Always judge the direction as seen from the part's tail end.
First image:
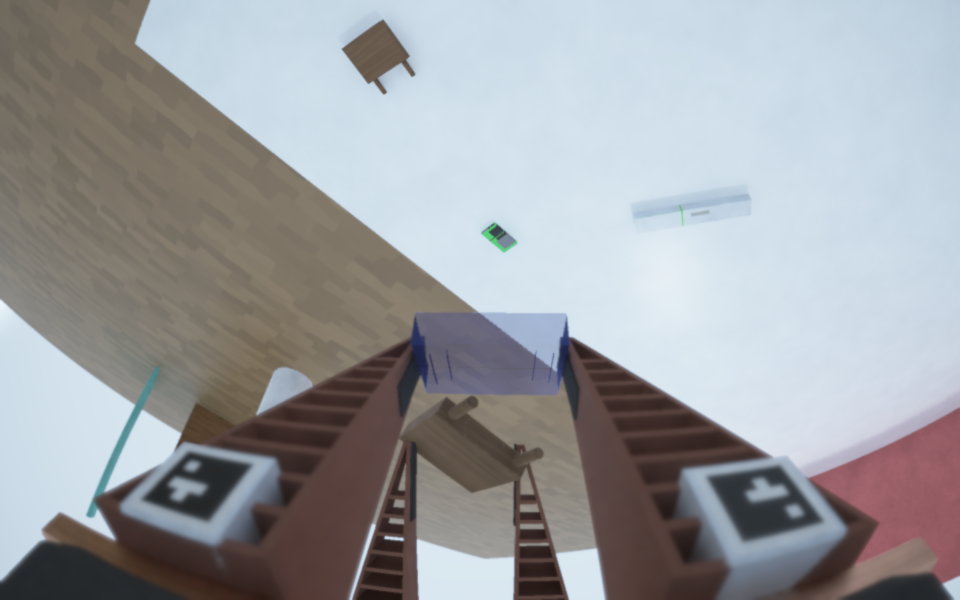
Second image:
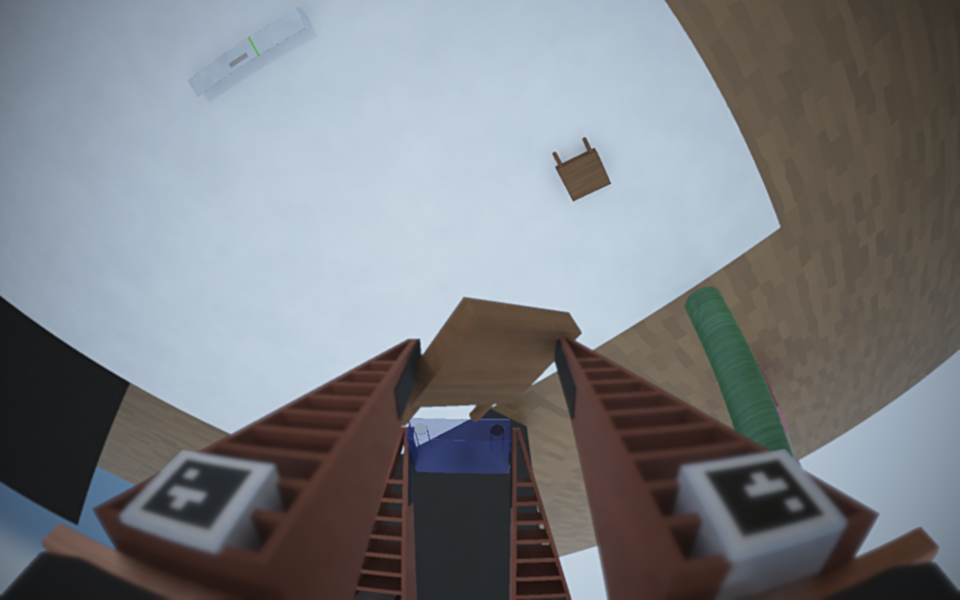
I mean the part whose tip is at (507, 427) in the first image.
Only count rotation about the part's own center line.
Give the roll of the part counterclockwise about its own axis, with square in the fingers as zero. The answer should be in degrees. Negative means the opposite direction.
27
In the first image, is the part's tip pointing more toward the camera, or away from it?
toward
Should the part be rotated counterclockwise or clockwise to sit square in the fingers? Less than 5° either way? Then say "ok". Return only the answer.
clockwise
